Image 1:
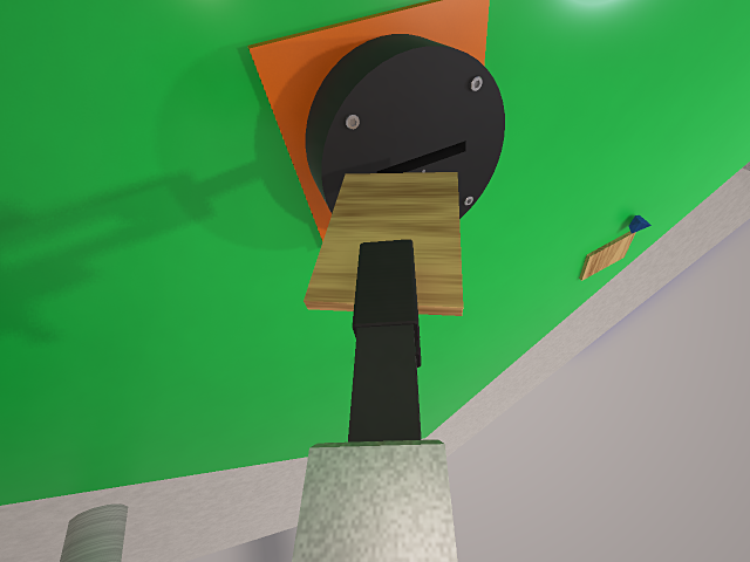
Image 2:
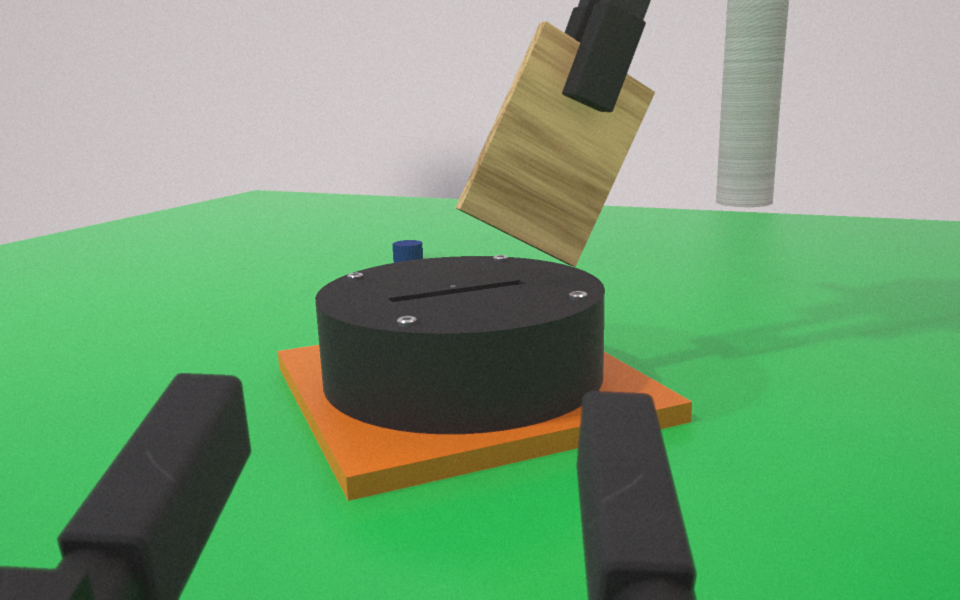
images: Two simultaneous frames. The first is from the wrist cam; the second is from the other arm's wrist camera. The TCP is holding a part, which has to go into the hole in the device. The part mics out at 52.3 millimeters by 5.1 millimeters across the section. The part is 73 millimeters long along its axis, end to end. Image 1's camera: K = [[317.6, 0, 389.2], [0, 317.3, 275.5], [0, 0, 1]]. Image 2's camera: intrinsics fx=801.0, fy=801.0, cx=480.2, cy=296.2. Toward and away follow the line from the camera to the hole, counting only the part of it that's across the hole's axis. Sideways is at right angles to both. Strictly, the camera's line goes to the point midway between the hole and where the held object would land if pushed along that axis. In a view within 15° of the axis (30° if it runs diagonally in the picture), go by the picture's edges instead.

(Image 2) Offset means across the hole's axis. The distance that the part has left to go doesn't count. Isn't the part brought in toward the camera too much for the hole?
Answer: No
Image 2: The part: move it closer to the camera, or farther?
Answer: Closer
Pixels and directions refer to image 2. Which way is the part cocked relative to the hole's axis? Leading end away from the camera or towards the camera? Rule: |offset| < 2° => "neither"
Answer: towards
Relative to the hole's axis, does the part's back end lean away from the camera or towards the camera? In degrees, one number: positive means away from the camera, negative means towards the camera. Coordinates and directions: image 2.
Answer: +16
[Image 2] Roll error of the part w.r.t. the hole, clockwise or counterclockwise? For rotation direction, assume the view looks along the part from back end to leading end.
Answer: clockwise
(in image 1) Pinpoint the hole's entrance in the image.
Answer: [422, 161]
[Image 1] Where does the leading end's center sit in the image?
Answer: [400, 177]
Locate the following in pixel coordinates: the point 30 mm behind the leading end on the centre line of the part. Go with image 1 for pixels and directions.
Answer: [394, 220]
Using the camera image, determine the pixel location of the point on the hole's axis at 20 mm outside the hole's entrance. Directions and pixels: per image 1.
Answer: [441, 177]
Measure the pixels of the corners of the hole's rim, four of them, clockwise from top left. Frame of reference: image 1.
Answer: [376, 171], [466, 140], [465, 151], [378, 182]
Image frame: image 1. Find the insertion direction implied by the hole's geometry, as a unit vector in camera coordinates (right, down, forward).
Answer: [-0.39, -0.65, 0.65]
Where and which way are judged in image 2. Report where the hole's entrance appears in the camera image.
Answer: [458, 290]
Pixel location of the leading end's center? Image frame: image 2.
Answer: [517, 238]
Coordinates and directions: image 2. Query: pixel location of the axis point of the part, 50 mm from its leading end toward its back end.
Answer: [573, 115]
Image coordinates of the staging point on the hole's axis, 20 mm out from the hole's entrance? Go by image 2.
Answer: [456, 238]
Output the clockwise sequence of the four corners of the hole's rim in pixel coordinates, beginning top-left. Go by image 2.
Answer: [387, 298], [519, 280], [526, 283], [392, 302]
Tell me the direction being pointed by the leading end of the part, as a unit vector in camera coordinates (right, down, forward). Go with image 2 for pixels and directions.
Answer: [-0.42, 0.91, 0.01]
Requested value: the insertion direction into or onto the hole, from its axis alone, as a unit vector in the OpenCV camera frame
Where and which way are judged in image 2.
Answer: [0.03, 0.96, 0.27]
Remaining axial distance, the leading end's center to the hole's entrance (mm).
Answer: 18.9 mm
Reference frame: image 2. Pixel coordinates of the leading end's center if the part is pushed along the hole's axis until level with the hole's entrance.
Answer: [517, 287]
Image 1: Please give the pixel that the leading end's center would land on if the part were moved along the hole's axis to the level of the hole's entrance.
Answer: [385, 161]
